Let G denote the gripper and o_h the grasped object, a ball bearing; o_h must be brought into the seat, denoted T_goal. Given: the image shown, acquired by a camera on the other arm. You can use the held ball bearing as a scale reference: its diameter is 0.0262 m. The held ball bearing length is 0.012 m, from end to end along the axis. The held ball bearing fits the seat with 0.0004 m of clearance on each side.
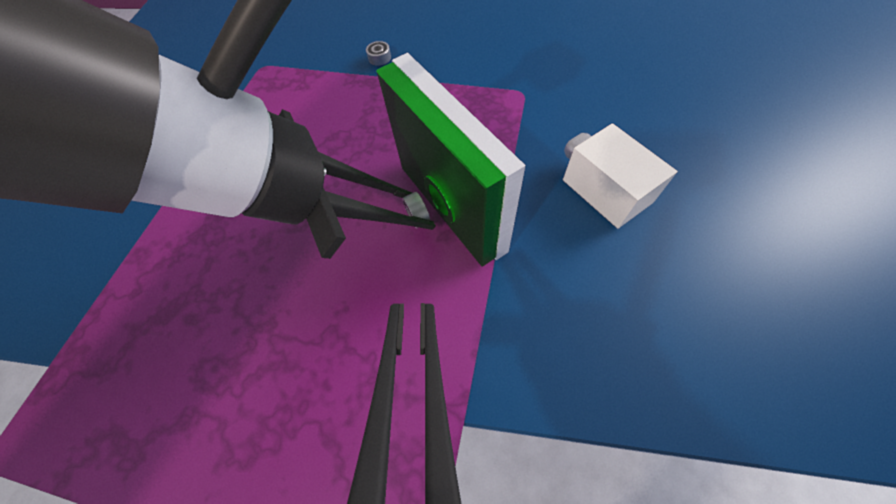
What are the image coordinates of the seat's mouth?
[437, 200]
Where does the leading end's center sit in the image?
[422, 207]
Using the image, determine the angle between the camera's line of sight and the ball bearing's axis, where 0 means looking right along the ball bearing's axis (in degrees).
81
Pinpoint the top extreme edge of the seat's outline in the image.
[428, 185]
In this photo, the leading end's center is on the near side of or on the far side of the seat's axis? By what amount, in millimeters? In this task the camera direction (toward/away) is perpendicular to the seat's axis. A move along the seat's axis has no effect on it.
Hard to tell from this view: somewhere between 3 mm to the near side and 10 mm to the far side. A closer look or another angle would help.
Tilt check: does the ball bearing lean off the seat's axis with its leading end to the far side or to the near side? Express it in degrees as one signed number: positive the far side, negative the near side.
-4
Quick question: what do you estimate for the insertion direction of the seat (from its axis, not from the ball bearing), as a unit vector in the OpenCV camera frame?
[0.83, -0.52, 0.21]
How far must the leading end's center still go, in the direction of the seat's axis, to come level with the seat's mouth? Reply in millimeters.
12 mm
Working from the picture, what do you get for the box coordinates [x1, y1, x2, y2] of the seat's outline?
[428, 185, 447, 215]
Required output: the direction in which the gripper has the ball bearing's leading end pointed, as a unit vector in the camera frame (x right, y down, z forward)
[0.88, -0.44, 0.16]
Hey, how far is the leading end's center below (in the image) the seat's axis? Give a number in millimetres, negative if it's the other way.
-1
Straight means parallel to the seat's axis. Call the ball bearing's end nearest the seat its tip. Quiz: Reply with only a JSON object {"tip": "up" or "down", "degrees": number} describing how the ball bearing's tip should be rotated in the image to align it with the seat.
{"tip": "up", "degrees": 5}
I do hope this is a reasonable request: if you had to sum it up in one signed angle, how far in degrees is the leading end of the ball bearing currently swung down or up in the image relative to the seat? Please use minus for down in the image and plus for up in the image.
-5°
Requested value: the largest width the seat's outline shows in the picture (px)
35
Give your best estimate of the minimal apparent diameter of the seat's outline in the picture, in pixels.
9
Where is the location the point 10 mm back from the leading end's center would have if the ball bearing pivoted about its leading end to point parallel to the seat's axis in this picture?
[411, 213]
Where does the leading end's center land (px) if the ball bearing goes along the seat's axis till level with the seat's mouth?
[435, 199]
